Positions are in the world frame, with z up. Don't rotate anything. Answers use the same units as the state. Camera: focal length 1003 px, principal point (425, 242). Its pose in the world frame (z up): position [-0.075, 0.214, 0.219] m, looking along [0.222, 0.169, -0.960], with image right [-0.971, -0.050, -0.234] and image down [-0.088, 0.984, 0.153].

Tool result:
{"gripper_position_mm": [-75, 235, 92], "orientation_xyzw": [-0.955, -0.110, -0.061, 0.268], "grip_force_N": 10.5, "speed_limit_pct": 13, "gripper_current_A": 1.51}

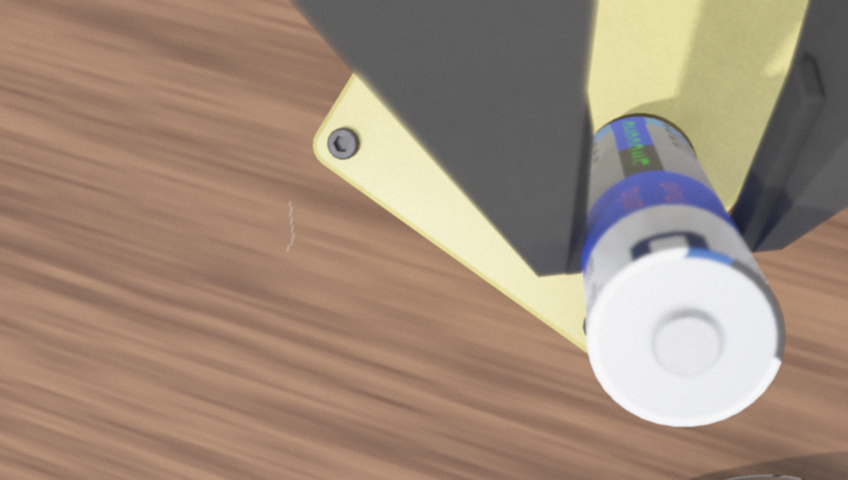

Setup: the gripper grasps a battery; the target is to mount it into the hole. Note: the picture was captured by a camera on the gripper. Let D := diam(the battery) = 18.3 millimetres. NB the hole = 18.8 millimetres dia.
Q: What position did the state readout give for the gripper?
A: [-75, 235, 92]

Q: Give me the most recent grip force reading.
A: 10.5 N
